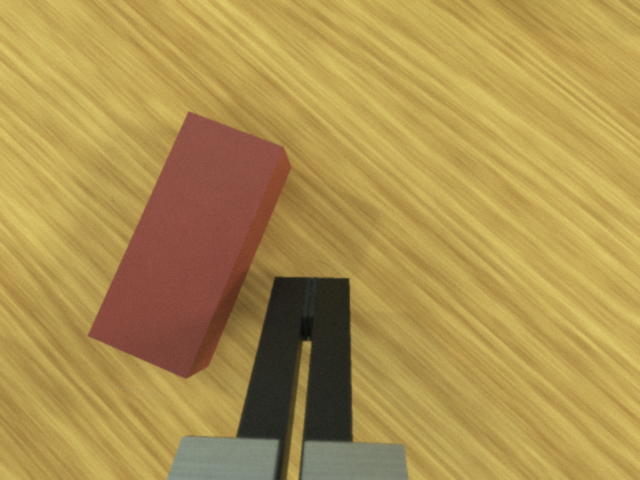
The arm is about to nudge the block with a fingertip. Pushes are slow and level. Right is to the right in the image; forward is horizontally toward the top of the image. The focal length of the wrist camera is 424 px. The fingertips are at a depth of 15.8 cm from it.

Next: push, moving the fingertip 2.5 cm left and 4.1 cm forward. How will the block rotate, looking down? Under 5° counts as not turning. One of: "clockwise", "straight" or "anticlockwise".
anticlockwise

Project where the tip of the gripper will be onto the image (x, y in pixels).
(247, 181)

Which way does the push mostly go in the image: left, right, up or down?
up

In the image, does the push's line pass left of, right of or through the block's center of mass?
Right of it
